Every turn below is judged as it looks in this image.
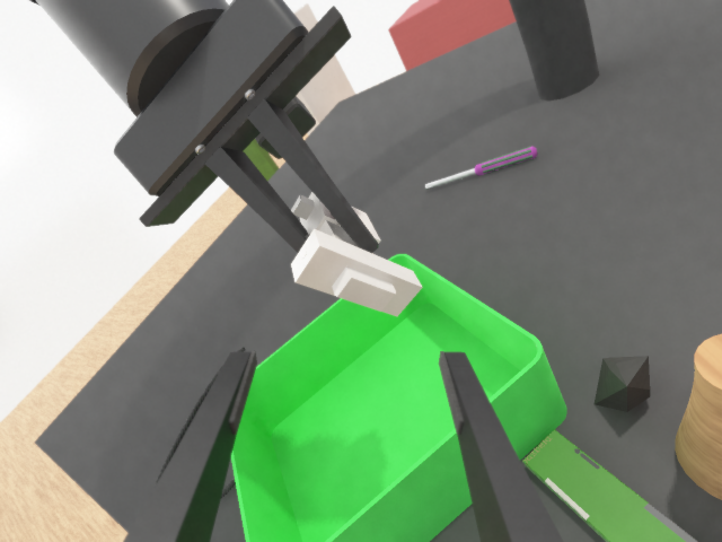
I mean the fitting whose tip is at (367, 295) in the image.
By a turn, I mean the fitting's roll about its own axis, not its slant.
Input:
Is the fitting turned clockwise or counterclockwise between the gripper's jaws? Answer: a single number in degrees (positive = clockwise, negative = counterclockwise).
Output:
-16

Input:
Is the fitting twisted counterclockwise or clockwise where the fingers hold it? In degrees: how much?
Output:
16° counterclockwise
